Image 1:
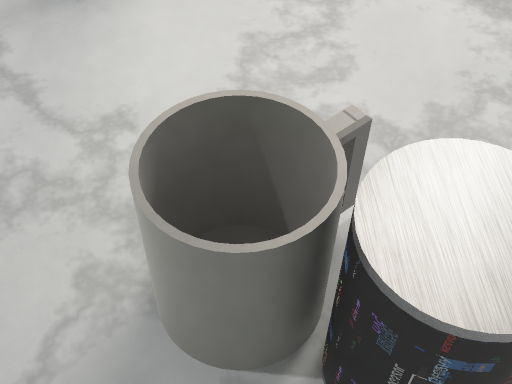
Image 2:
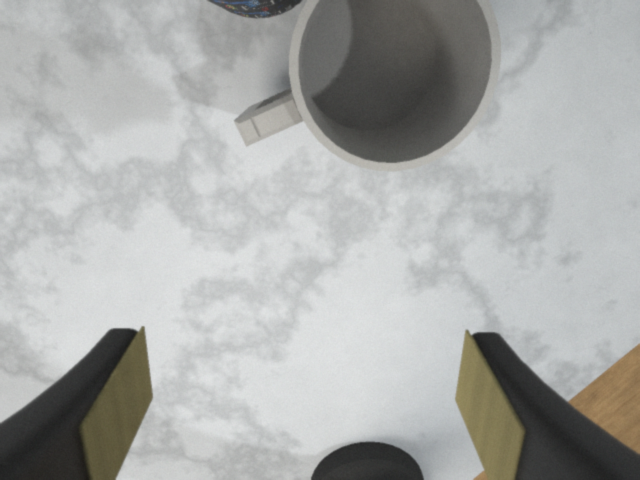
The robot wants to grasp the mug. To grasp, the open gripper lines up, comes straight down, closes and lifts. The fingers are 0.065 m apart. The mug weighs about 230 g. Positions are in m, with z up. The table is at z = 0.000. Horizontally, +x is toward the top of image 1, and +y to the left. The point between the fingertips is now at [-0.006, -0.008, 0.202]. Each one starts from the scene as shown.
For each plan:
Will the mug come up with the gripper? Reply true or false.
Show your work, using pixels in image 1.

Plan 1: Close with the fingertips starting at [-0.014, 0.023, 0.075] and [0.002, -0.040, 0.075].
Open fingertips: [208, 98] and [346, 75]
Their height above the table: 0.075 m
Way in: clear.
Between the pads: nothing. They close 0.008 m to the side of it.
Answer: false

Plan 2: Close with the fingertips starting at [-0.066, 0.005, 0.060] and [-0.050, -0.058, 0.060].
Open fingertips: [249, 210] and [395, 181]
Their height above the table: 0.060 m
Way in: clear.
The fingers overlap it by 0.033 m from their tips.
Width at the pads: 0.005 m
Once gripped, the pads press on it head-on.
Weight: about 230 g
Center of mass: [250, 237], 0.033 m horizontally from the middle of where it's gripped
The pads can hold that.
Answer: true

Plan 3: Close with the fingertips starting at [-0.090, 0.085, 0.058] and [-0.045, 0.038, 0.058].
Open fingertips: [42, 260] and [173, 175]
Their height above the table: 0.058 m
Way in: a finger hits the mug at [161, 114].
Answer: false

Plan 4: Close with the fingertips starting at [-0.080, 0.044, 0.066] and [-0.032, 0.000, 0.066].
Open fingertips: [148, 228] and [260, 140]
Their height above the table: 0.066 m
Way in: a finger hits the mug at [140, 185].
Answer: false
